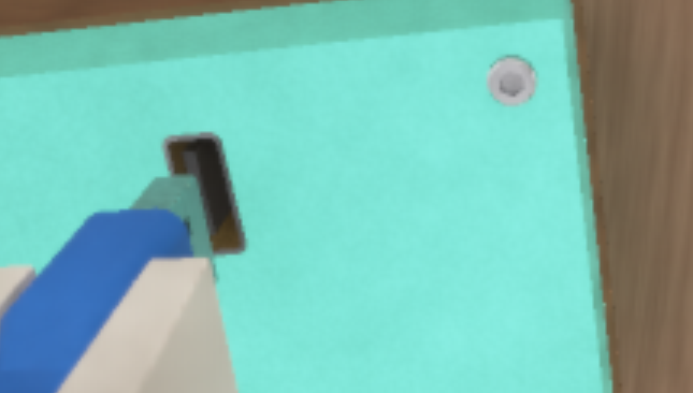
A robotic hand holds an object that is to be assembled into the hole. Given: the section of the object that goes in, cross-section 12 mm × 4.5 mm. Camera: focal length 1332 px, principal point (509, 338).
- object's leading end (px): (187, 229)
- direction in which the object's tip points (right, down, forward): [0.08, -0.49, 0.87]
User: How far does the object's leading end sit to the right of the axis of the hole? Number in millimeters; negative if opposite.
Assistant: -0.5
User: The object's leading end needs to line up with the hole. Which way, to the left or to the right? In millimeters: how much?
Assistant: 0.5 mm right
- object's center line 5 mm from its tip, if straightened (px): (172, 250)
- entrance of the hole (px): (205, 196)
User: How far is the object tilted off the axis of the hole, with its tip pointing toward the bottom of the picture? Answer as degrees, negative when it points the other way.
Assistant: -0.2
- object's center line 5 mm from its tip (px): (172, 250)
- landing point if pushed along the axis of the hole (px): (202, 208)
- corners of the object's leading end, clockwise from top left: (153, 176), (196, 174), (219, 280), (178, 282)
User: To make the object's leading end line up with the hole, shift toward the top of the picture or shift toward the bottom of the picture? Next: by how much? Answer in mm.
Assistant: 1.4 mm up
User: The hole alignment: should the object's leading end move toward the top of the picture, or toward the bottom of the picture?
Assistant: up
